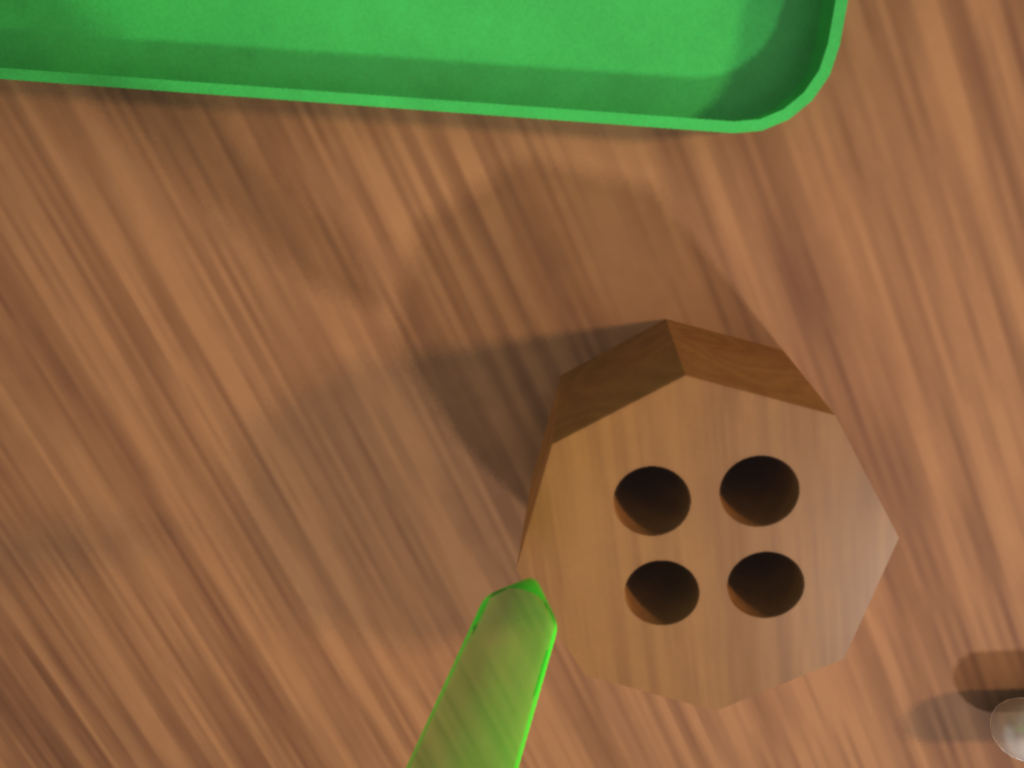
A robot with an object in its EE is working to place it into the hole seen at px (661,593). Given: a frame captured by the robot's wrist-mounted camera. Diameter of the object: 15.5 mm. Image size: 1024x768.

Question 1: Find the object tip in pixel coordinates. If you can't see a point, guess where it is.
x=530, y=586
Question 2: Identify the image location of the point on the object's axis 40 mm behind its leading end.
x=483, y=712
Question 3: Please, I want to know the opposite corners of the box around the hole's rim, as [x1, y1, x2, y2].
[624, 560, 699, 625]
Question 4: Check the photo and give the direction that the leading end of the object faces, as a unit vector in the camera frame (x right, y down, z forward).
[0.22, -0.29, 0.93]
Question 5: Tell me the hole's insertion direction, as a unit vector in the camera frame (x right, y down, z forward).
[0.10, -0.31, 0.95]
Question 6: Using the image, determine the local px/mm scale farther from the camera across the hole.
4.0
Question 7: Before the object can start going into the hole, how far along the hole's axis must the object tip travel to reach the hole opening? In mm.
10.5 mm
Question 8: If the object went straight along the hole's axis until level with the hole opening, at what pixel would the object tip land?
x=533, y=560
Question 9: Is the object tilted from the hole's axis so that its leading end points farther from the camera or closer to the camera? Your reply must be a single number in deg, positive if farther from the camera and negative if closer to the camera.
1
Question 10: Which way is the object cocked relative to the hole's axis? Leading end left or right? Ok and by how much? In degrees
right, 7°
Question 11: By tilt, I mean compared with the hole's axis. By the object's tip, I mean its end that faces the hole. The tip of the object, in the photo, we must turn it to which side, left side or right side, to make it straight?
left
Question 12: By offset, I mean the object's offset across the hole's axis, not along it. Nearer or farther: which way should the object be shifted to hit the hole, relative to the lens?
Farther
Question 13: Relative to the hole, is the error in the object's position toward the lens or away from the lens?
Toward the lens
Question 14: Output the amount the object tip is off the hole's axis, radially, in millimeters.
28.6 mm
